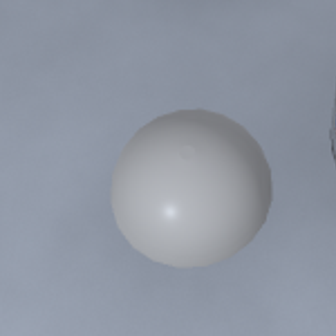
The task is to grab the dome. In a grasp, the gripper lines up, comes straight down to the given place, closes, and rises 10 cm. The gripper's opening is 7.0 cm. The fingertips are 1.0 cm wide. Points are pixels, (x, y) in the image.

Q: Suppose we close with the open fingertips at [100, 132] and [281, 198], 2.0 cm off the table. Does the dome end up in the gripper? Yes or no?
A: No
